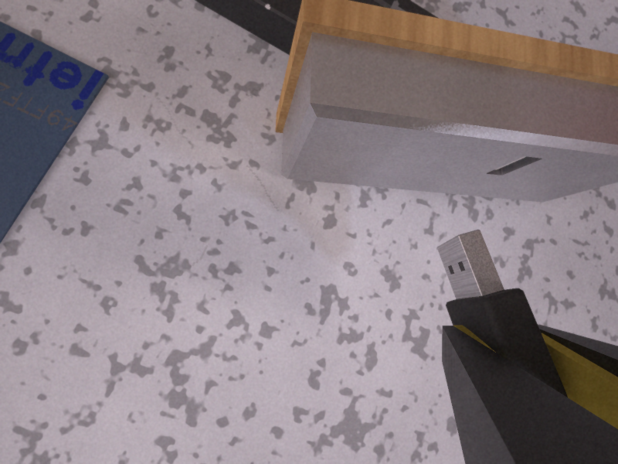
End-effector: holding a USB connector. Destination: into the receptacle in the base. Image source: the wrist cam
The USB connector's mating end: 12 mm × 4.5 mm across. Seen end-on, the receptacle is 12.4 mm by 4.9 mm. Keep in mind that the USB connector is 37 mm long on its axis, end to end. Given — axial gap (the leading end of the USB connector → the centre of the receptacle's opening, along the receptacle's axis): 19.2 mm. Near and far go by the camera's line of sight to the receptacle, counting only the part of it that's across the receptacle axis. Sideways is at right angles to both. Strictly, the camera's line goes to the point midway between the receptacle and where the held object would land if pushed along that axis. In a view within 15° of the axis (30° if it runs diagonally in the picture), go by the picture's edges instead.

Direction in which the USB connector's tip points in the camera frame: [-0.26, -0.94, 0.23]
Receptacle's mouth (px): (512, 166)

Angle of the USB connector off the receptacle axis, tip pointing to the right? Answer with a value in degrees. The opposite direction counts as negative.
-17

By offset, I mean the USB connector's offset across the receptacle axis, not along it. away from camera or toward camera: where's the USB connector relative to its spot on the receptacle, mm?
toward camera, 16.3 mm

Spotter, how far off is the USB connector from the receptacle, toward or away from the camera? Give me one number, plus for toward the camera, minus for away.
+16.3 mm
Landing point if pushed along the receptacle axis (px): (453, 149)
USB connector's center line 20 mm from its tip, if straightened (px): (460, 339)
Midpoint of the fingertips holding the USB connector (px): (488, 341)

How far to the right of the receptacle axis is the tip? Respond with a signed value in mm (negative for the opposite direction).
-11.7

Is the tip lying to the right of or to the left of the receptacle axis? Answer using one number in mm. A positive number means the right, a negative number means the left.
-11.7
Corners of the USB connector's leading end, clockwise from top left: (436, 247), (457, 234), (480, 228), (455, 241)

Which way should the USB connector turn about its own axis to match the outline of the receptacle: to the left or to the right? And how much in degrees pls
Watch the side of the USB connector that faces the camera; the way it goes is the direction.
Right, 12°
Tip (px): (456, 238)

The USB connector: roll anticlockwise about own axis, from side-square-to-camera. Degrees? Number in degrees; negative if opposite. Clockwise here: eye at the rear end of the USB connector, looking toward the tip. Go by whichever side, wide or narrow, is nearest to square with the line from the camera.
-25
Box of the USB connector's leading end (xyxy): [436, 228, 480, 247]
